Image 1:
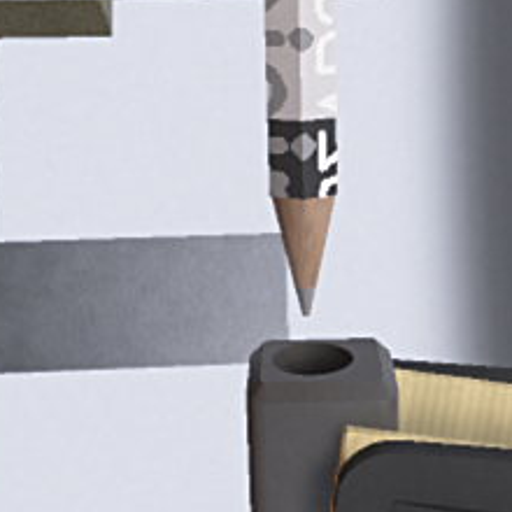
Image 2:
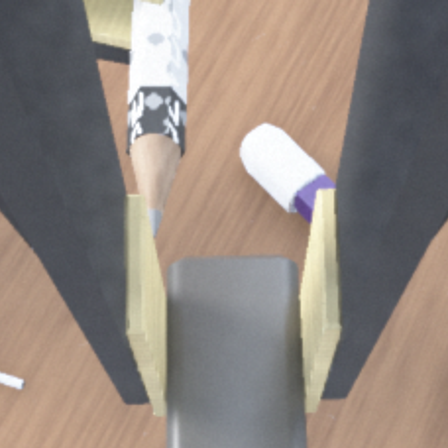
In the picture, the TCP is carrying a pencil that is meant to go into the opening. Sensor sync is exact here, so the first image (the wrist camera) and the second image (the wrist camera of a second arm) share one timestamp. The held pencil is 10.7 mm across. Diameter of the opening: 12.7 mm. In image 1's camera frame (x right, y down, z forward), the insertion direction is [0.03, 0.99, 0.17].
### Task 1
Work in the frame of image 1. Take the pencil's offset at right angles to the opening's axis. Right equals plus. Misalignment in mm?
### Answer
-0.8 mm
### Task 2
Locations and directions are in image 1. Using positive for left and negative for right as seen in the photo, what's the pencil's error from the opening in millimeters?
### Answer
+0.8 mm
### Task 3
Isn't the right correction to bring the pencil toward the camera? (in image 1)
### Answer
No
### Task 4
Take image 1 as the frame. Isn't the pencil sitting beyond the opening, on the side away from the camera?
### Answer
No
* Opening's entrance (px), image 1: (312, 358)
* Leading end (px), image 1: (306, 315)
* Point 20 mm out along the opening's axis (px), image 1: (309, 233)
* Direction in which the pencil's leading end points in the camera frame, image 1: [0.02, 0.99, 0.14]
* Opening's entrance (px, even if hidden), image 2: (233, 292)
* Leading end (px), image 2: (152, 236)
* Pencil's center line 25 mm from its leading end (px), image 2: (156, 119)
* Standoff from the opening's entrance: 12.3 mm
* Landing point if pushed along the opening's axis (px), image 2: (152, 297)
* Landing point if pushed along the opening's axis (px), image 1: (308, 397)
